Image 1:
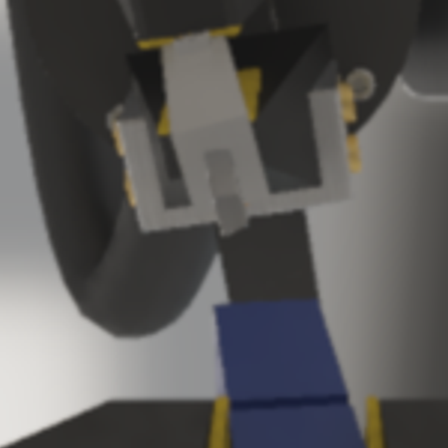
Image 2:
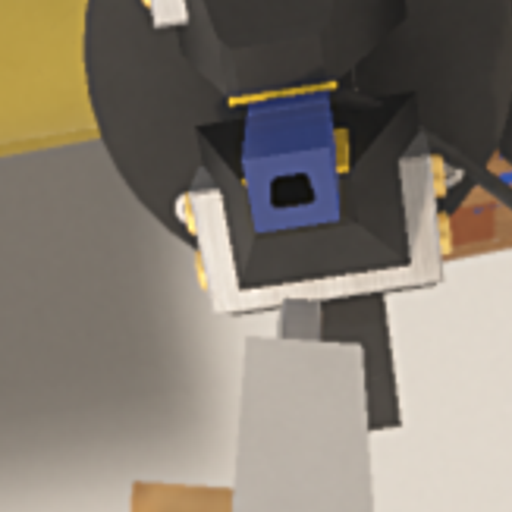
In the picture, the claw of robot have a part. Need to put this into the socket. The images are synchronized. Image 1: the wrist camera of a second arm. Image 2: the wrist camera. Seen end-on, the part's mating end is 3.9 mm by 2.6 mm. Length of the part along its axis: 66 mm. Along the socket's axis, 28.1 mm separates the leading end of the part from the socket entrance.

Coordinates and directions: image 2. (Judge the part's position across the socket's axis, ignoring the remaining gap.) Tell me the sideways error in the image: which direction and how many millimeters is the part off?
Right, 1.0 mm
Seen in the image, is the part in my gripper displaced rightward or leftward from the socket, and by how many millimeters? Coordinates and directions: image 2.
Rightward, 1.0 mm
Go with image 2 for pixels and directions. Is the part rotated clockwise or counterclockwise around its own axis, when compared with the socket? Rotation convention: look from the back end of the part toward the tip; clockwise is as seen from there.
clockwise
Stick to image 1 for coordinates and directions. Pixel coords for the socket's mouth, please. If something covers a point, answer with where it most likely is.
[266, 357]
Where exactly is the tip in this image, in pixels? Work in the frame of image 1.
[231, 213]
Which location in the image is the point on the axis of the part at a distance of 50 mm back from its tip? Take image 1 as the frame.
[202, 75]
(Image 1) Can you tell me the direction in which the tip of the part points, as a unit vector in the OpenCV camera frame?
[0.12, 0.51, -0.85]
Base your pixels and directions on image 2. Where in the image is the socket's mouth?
[291, 190]
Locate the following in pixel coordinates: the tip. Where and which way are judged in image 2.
[300, 312]
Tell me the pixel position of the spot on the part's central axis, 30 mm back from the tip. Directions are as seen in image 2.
[299, 501]
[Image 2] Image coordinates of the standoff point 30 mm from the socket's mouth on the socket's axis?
[288, 317]
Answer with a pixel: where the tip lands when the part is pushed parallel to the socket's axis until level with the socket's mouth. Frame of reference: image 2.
[301, 195]
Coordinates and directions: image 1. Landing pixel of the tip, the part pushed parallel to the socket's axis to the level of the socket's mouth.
[258, 347]
